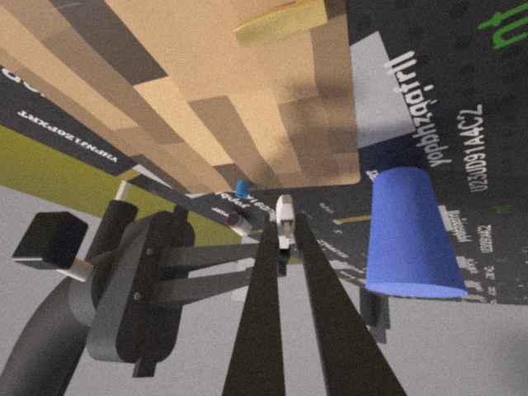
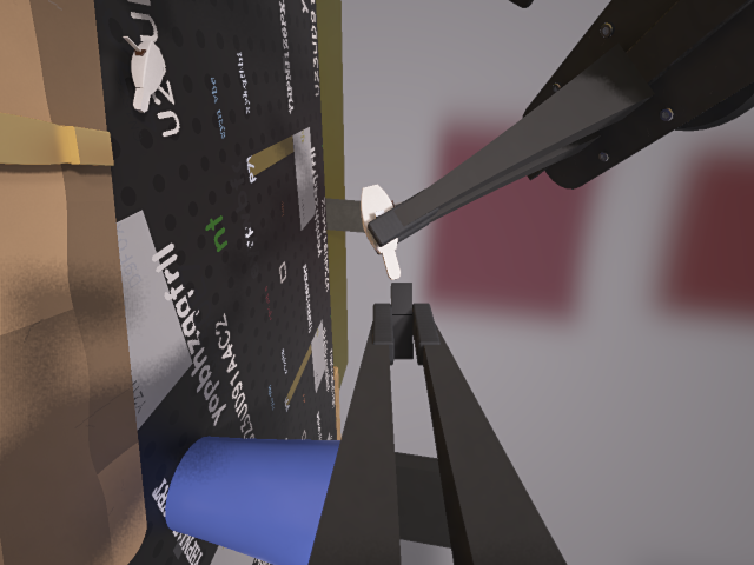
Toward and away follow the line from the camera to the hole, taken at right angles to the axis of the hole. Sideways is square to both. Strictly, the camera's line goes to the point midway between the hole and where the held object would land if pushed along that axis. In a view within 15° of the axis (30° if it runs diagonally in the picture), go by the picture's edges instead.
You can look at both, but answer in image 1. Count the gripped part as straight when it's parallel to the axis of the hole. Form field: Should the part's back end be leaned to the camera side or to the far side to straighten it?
The back end should be leaned 12° to the camera side.

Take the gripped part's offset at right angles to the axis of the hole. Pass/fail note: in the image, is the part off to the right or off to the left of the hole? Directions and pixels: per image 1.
Off to the left

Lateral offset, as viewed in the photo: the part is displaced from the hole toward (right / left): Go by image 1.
Left

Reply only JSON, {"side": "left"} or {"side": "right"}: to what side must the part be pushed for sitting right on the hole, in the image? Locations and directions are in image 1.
{"side": "right"}

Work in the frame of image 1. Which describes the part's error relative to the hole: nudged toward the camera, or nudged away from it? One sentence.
It's nudged away from the camera.

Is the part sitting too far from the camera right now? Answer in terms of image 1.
Yes

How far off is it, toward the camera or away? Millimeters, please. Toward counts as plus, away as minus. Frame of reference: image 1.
-2 mm

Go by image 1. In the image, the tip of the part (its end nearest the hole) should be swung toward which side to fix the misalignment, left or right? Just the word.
left

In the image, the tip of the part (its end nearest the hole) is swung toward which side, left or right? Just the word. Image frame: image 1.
right

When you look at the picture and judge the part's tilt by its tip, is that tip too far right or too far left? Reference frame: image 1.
The tip is too far right.
